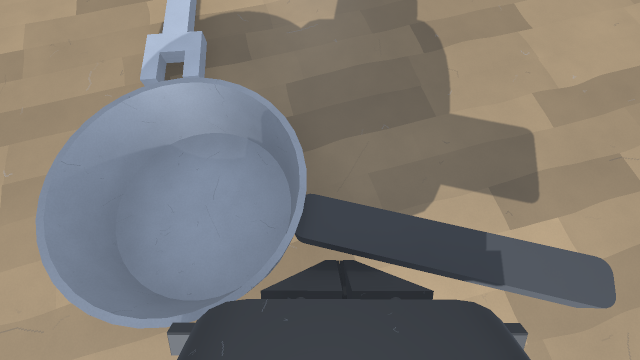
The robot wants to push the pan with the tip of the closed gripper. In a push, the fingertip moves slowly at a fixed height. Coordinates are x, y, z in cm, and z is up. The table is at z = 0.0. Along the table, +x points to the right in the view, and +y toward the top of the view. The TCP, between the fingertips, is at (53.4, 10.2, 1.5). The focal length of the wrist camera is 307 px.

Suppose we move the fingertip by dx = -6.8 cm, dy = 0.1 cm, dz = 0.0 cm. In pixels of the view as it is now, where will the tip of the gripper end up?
(210, 265)

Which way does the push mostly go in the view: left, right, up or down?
left

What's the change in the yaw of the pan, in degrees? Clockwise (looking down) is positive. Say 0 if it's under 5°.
30

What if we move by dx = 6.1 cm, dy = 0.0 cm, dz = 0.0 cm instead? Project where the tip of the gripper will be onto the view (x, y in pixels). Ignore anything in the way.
(455, 268)

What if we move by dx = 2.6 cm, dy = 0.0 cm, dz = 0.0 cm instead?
(388, 268)
